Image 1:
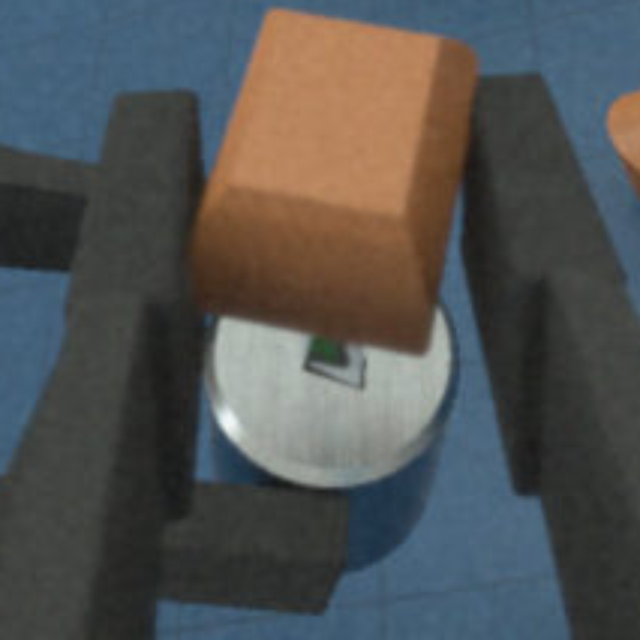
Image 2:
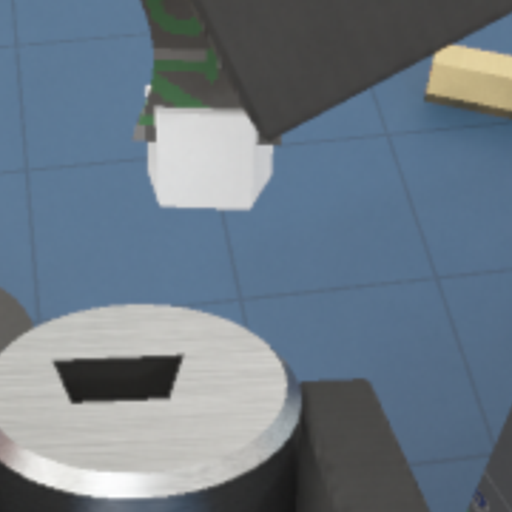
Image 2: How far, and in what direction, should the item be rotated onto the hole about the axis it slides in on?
9 degrees counterclockwise

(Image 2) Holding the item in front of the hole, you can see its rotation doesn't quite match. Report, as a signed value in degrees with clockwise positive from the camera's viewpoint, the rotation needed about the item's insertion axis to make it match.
-9 degrees

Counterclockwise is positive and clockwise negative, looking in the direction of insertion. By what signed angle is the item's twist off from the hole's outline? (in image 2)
-9°

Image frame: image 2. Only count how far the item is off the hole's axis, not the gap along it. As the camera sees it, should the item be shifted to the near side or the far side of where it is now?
the near side

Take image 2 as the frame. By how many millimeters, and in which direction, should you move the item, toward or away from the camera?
0.7 mm toward the camera

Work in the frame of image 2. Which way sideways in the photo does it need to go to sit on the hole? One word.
left

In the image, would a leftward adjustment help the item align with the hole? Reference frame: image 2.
Yes
